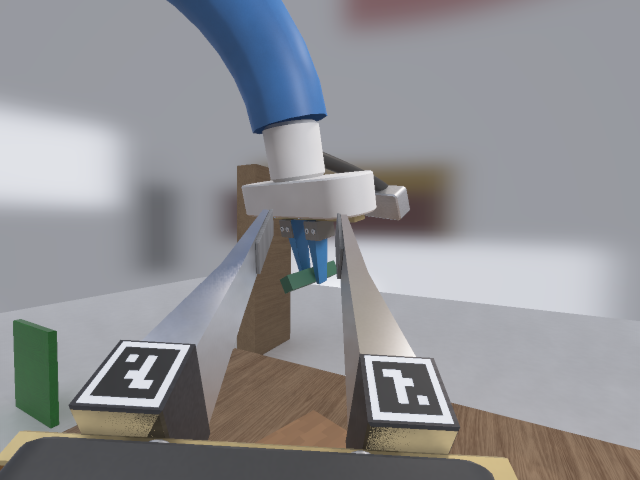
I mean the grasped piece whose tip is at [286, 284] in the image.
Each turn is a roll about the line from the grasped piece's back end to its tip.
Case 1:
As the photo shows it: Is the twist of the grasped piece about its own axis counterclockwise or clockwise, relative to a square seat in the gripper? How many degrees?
counterclockwise, 28°

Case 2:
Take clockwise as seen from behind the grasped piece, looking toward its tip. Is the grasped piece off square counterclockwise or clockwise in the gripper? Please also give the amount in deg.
clockwise, 28°

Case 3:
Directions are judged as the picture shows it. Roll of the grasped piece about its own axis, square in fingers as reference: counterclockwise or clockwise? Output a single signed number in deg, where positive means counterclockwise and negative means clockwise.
28

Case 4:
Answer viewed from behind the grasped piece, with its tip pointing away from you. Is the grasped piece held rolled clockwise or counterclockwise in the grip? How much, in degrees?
clockwise, 28°
